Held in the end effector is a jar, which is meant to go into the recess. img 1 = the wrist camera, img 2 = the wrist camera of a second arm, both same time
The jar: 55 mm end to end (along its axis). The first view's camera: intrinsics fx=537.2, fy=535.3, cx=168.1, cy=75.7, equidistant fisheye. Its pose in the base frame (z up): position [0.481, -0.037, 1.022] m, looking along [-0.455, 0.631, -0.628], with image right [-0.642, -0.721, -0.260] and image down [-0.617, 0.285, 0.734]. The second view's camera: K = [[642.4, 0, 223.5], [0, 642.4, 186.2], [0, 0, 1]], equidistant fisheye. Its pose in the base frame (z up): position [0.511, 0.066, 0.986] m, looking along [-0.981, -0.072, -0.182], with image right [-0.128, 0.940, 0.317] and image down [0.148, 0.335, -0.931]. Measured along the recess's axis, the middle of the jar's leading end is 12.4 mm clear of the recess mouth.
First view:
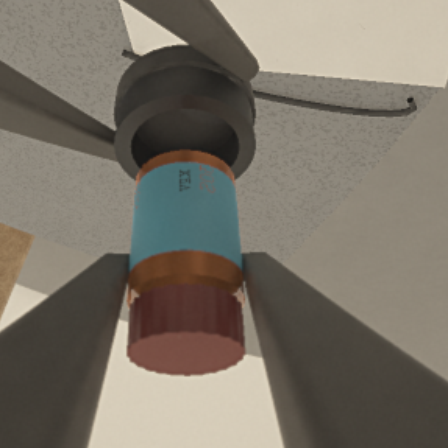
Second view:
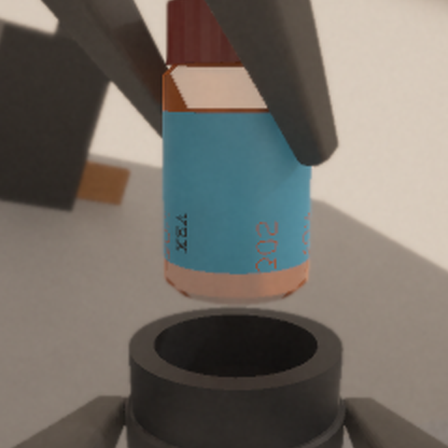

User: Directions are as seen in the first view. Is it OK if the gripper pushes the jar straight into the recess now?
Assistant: Yes. It's lined up and straight, so guide it straight in.
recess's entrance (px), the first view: [185, 149]
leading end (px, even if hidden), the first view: [185, 179]
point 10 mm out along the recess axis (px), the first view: [185, 173]
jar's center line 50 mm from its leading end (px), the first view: [185, 336]
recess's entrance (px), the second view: [235, 342]
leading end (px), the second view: [236, 284]
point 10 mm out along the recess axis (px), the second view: [236, 296]
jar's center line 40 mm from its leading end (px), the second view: [237, 81]
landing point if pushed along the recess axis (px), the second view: [235, 342]
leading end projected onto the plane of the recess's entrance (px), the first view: [185, 149]

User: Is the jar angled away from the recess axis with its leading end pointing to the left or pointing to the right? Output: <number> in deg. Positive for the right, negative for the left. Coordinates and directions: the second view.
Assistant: 0

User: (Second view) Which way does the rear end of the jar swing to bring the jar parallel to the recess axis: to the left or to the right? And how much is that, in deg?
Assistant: 0 deg
